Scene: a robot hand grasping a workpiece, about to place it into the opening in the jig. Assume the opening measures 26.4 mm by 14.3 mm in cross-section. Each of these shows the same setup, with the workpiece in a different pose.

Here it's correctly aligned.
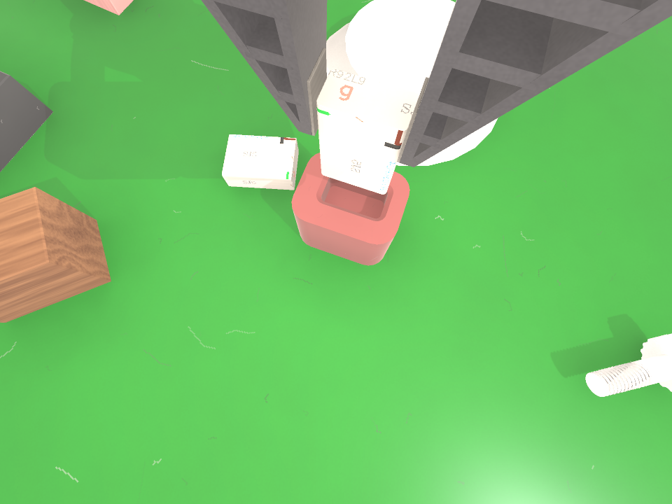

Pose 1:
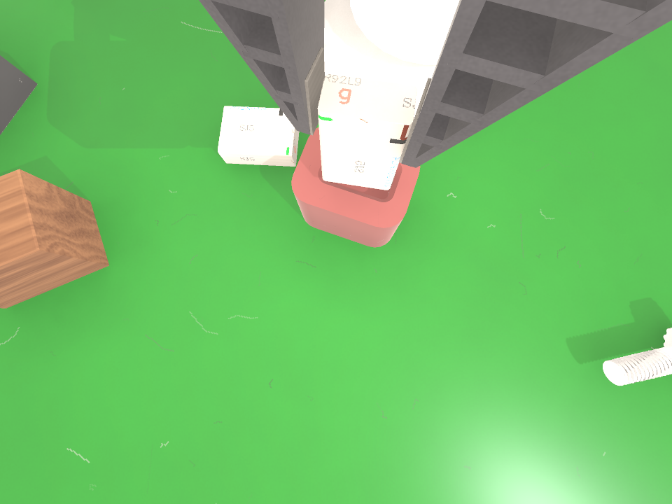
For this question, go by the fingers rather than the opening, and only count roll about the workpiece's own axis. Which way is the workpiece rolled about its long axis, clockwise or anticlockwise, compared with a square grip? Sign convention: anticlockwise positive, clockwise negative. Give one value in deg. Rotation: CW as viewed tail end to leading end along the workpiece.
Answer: 10
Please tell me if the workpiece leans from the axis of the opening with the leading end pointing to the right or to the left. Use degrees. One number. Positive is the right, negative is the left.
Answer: -1
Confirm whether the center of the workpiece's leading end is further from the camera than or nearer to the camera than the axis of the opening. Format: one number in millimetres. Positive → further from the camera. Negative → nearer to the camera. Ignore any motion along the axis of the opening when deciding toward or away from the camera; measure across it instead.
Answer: -2.5
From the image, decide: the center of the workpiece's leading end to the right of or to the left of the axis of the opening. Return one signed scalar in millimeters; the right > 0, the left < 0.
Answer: -0.8
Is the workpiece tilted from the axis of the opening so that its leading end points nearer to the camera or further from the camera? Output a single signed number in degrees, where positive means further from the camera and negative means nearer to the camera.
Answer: -5
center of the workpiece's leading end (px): x=358, y=170
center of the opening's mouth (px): x=360, y=171
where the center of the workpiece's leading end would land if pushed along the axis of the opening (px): x=357, y=177
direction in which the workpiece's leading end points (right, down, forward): [-0.01, 0.29, 0.96]

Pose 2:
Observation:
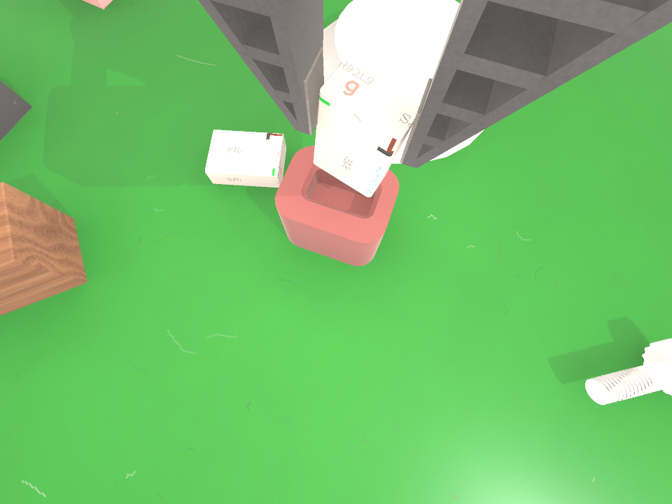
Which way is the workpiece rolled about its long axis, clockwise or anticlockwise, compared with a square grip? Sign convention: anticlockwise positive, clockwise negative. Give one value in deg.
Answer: -12
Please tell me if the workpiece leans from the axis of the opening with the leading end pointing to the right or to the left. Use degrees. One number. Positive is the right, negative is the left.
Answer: -6
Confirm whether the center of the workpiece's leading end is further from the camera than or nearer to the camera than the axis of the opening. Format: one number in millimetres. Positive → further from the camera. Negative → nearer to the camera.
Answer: 2.6
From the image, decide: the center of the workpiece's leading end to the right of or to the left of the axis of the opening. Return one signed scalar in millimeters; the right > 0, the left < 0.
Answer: 2.4
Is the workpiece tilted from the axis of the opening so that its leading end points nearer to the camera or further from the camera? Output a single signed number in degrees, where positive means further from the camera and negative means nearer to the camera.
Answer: 2
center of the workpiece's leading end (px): x=349, y=168
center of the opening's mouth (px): x=341, y=189
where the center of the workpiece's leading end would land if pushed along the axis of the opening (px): x=348, y=184
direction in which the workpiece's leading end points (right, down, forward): [-0.12, 0.26, 0.96]

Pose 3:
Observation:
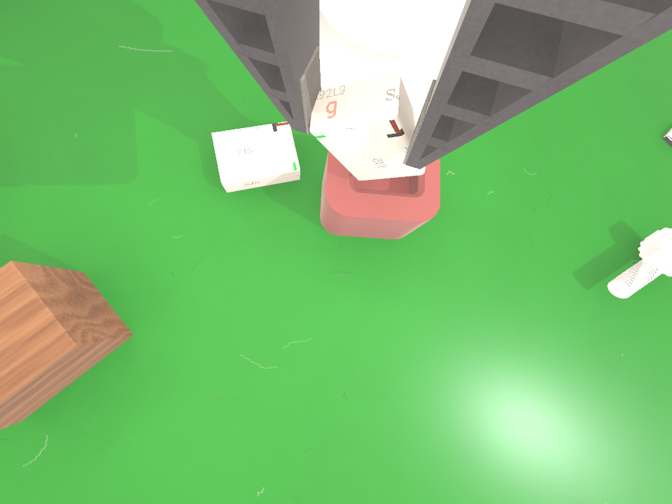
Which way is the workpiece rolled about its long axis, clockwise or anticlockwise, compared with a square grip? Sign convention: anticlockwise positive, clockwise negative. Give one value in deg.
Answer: 16
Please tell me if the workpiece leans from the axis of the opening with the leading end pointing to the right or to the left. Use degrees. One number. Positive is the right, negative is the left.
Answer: 32
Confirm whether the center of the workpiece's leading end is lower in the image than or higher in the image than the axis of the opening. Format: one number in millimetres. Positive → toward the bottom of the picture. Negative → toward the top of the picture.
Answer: 0.7
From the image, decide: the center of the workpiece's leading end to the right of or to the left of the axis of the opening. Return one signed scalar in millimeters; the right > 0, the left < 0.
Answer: -2.3
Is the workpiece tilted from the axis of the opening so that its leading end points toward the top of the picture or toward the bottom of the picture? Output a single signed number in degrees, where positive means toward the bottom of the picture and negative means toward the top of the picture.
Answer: 1
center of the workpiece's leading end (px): x=390, y=161
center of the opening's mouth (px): x=387, y=173
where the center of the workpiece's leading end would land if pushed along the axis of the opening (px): x=382, y=174
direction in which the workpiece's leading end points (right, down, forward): [0.43, 0.17, 0.88]

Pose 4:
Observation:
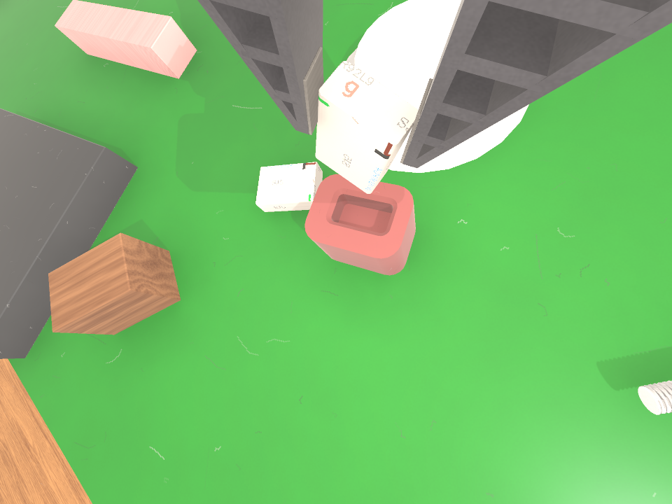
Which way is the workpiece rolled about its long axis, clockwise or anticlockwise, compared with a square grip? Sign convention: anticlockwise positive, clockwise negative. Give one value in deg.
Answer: -15
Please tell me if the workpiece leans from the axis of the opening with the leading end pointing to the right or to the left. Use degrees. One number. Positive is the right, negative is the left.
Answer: -17
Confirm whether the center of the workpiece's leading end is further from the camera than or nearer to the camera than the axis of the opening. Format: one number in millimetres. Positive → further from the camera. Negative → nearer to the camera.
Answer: 5.3
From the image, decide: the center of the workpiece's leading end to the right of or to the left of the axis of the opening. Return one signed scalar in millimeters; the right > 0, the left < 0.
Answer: 4.2
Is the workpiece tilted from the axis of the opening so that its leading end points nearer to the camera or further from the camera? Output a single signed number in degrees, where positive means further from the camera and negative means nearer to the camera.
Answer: 13
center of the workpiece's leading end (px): x=351, y=163
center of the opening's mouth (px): x=360, y=211
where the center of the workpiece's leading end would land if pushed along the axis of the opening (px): x=365, y=197
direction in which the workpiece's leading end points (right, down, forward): [-0.09, 0.18, 0.98]
